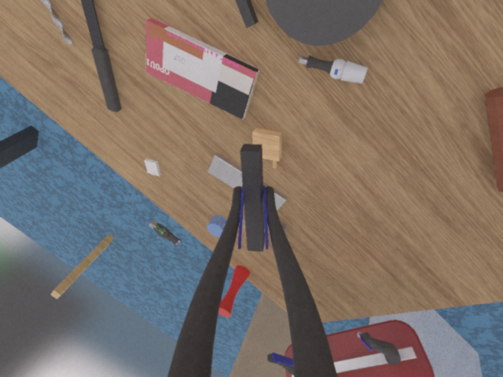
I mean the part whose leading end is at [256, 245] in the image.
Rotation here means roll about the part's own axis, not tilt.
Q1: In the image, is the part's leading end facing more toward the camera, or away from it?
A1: Away
